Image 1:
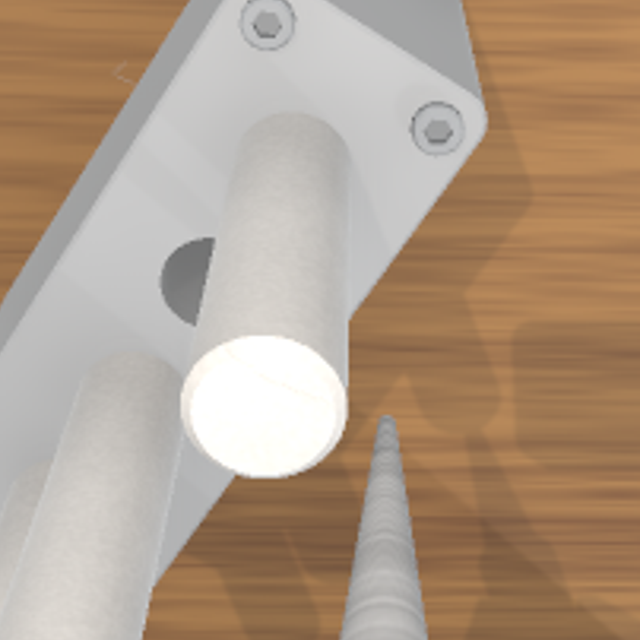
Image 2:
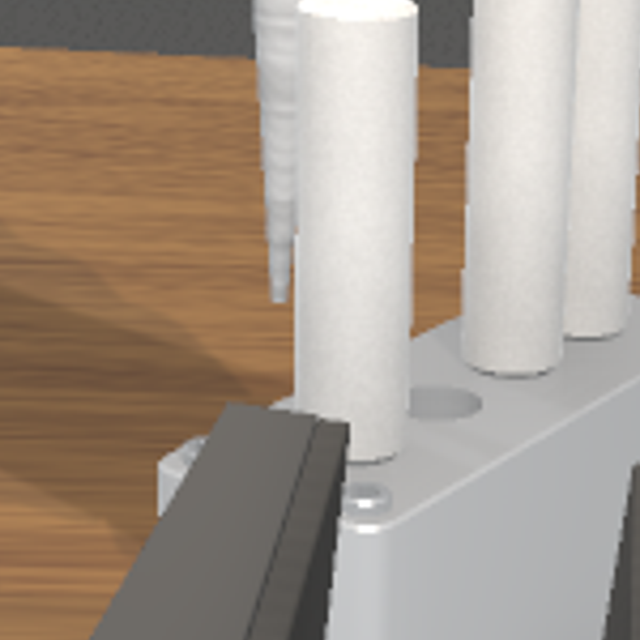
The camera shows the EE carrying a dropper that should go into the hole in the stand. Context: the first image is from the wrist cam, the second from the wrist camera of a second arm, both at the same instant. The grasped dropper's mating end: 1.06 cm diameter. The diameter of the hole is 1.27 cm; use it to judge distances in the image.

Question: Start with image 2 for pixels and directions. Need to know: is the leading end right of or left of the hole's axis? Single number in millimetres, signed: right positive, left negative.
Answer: -21
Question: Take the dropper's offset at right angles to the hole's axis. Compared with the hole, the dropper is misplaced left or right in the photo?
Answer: Left
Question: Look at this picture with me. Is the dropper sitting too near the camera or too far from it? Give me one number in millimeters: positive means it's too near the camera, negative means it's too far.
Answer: -16 mm
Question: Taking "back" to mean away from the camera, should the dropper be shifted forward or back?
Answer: forward
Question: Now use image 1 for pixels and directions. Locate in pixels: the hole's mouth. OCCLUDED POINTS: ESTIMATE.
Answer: [211, 284]
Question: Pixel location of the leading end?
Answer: [386, 422]
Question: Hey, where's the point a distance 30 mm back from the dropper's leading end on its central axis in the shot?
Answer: [384, 572]
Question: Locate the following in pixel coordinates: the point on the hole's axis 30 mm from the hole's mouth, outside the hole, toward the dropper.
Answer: [184, 409]
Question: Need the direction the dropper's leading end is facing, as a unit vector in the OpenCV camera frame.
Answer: [-0.01, -0.42, 0.91]
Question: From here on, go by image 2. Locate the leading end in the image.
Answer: [279, 300]
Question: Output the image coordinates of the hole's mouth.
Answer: [435, 402]
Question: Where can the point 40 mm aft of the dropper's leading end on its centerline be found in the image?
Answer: [286, 15]
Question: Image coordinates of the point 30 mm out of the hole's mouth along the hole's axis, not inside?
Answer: [442, 188]
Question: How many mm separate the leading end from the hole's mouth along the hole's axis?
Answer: 9 mm
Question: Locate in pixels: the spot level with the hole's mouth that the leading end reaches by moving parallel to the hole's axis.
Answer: [278, 359]
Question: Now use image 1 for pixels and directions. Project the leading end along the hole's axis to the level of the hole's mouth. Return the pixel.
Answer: [385, 387]
